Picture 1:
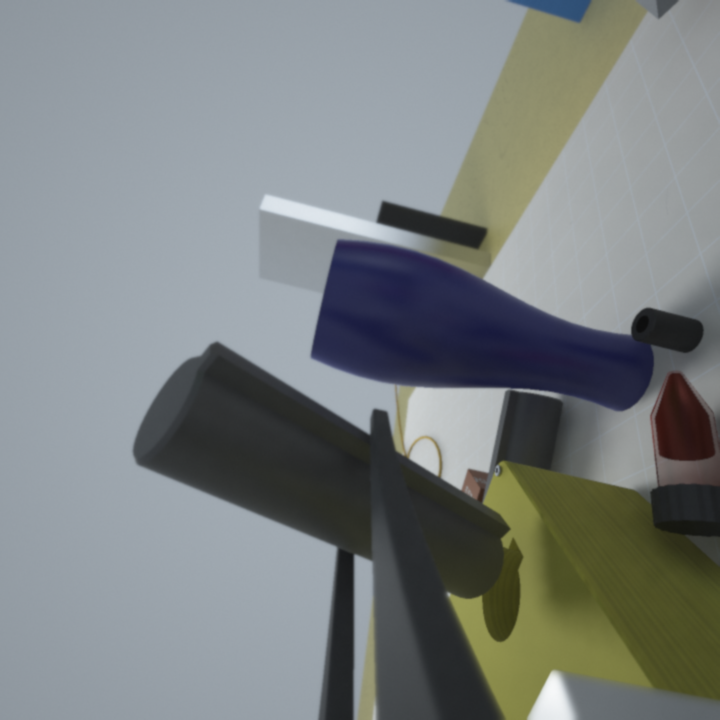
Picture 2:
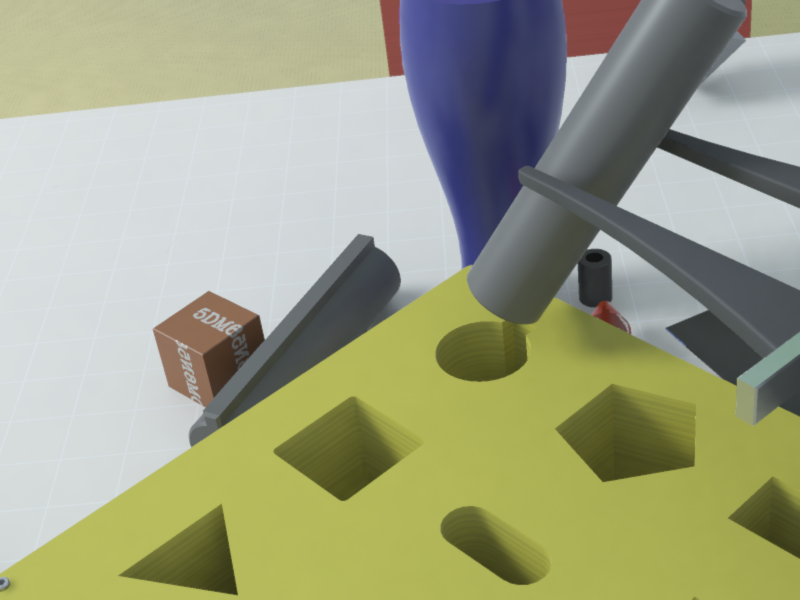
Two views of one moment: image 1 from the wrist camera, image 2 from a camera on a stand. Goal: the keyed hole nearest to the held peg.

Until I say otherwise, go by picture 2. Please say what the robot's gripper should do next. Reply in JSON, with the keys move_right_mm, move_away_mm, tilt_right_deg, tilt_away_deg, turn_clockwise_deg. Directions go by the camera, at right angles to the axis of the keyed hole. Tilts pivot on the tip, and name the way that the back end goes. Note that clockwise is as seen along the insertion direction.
{"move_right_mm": -7.9, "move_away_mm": -8.5, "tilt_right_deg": -33, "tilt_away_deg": -3, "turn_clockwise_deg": -3}
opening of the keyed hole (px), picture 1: [499, 592]
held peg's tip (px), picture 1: [470, 557]
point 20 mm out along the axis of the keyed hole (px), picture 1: [447, 582]
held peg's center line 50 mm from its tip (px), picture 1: [375, 510]
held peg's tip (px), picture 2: [502, 298]
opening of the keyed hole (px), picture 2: [483, 350]
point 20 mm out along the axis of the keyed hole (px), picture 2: [478, 302]
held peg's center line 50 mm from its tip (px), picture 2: [580, 179]
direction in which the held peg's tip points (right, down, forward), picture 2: [-0.45, 0.74, 0.49]
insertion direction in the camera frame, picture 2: [0.11, 0.80, 0.59]
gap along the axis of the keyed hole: 14.6 mm
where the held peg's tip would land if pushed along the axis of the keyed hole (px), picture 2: [505, 332]
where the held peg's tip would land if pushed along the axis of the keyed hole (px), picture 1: [509, 565]
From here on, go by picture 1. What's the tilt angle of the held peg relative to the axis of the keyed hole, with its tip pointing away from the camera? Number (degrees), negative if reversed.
33
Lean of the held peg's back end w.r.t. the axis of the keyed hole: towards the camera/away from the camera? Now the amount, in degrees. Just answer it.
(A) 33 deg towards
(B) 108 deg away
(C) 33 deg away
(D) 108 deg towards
A
